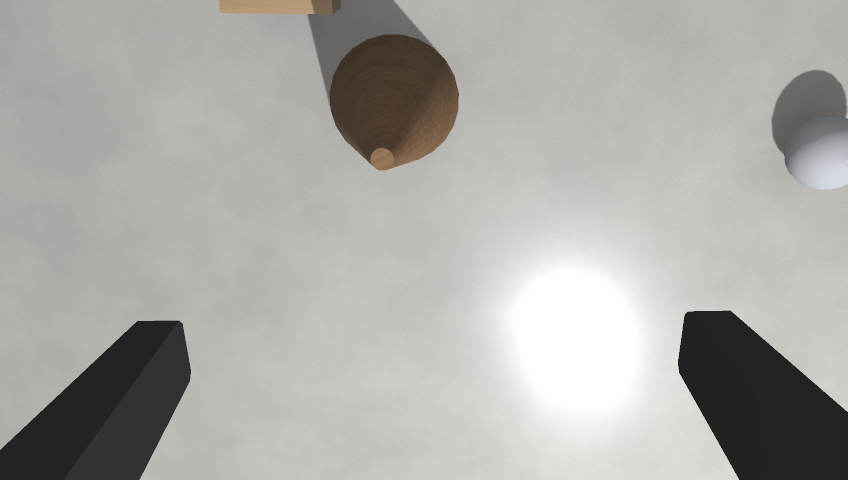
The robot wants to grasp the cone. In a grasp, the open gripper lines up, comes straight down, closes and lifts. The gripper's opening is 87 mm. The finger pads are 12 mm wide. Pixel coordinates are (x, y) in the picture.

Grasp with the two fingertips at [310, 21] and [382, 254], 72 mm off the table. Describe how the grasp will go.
It slips out as the fingers close.
